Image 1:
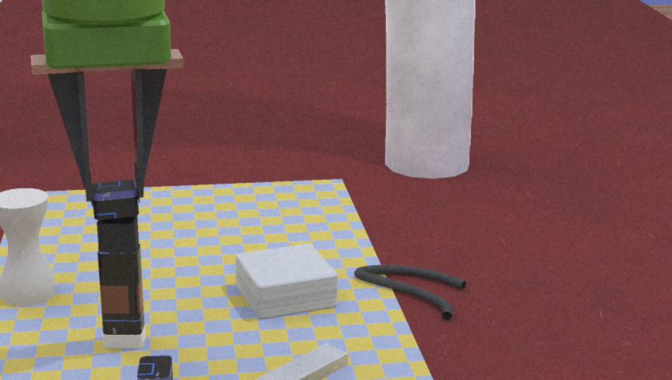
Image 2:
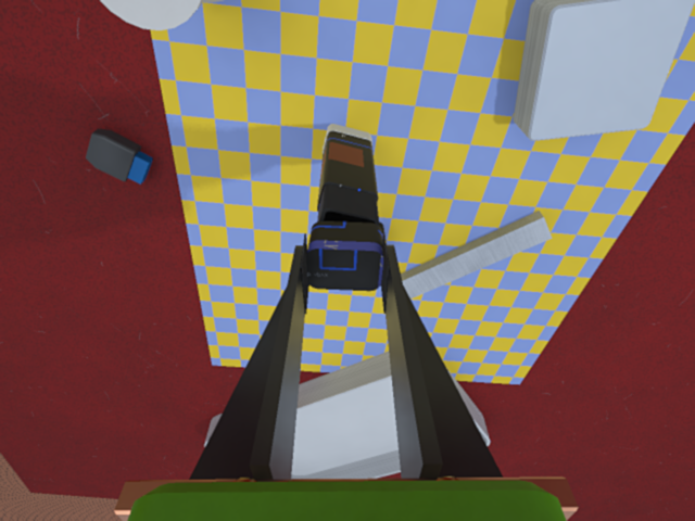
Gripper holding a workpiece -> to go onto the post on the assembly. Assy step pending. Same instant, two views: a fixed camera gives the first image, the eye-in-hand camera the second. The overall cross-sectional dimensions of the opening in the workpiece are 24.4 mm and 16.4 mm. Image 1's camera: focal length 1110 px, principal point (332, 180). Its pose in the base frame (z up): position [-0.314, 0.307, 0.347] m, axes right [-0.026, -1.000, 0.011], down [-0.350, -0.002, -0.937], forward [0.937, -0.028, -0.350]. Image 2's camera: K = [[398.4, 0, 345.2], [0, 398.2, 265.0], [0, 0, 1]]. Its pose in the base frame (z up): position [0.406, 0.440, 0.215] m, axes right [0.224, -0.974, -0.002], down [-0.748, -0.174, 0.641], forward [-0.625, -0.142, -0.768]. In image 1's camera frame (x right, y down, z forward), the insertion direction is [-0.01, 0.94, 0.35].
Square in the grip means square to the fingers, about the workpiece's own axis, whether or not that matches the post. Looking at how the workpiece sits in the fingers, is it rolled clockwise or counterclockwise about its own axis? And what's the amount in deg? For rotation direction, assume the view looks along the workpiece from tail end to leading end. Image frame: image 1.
1° clockwise
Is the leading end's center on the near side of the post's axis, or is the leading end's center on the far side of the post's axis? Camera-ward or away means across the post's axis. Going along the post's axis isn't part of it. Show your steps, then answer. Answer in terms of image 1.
Image 1: leading end at (116, 212), post at (117, 219)
Image 2: leading end at (346, 242), post at (347, 229)
Let g be the gap along the axis, d the offset away from image 1's camera, and s the offset to the right in image 1
s ≈ -0.4 mm
In image 1 it looks 4.0 mm out along the axis: 0.93 g + 0.38 d = 4.0
In image 2 it looks 5.0 mm out along the axis: 0.57 g - 0.82 d + 0.04 s = 5.0
Solving: g = 5.3 mm, d = -2.4 mm
Answer: Near side
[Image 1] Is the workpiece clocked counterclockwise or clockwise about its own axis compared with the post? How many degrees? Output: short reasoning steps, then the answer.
Across its leading end, its midline runs from (93, 215) to (138, 210)
Matched to the post, that would run from (94, 213) to (138, 212)
So it's rolled about 14° counterclockwise
Answer: 14° counterclockwise
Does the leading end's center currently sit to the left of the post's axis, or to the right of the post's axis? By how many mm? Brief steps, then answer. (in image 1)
Leading end at (116, 212), post at (117, 219)
Gap along the axis ≈ 5.3 mm
Pushed straight on, it lands at (116, 220)
Its miss has a component of 0.6 px left
Scale that way ≈ 1.67 px/mm
Offset = 0.6 / 1.67 = 0.4 mm
Answer: 0.4 mm left
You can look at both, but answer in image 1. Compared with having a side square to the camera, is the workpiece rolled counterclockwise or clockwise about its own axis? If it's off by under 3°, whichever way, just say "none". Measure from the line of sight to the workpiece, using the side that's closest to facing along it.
none
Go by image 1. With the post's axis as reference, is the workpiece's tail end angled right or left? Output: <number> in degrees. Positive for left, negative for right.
2
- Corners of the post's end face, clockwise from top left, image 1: (100, 214), (138, 214), (133, 224), (95, 223)
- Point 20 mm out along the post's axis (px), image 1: (115, 188)
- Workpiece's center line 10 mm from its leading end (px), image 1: (114, 197)
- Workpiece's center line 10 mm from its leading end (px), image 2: (345, 258)
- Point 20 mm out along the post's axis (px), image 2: (347, 261)
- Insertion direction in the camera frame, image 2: [0.00, -0.64, 0.77]
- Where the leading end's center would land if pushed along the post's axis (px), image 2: (346, 234)
